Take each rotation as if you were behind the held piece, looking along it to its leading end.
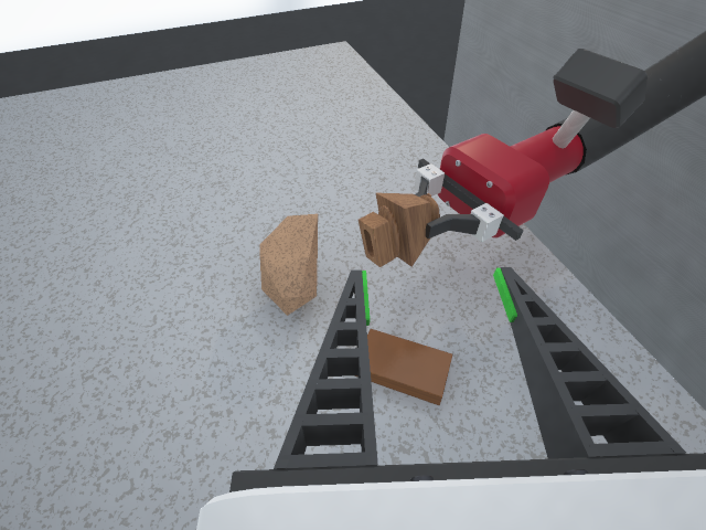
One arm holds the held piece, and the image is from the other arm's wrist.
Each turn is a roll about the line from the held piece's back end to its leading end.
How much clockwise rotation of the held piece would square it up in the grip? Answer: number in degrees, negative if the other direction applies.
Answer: -14.2
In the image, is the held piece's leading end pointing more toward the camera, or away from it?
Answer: Toward
